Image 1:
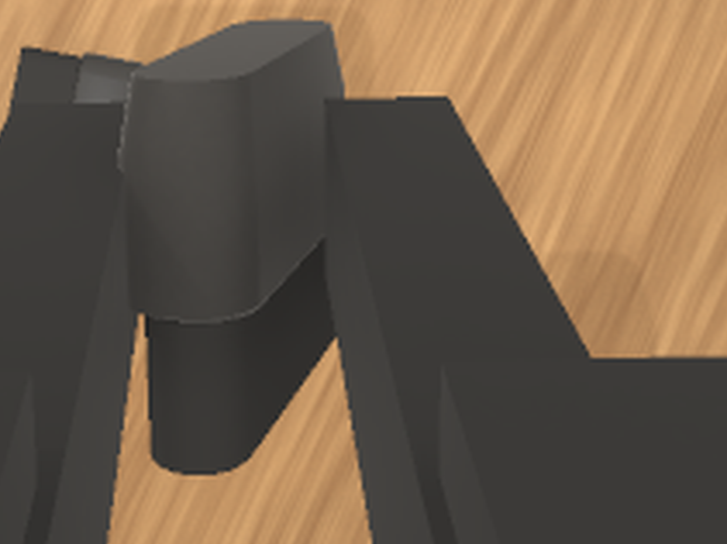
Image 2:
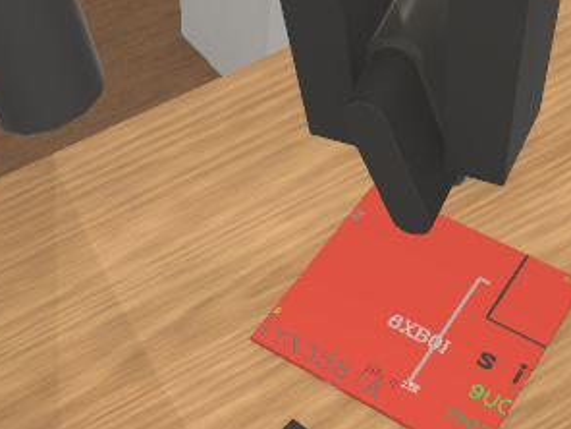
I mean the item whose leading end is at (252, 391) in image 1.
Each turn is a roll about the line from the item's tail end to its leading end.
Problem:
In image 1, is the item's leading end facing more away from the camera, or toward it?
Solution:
away
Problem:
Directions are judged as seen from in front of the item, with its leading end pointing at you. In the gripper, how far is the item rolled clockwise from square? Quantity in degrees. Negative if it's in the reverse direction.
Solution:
-19
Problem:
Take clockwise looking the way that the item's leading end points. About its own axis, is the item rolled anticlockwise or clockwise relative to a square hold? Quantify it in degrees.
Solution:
19° clockwise
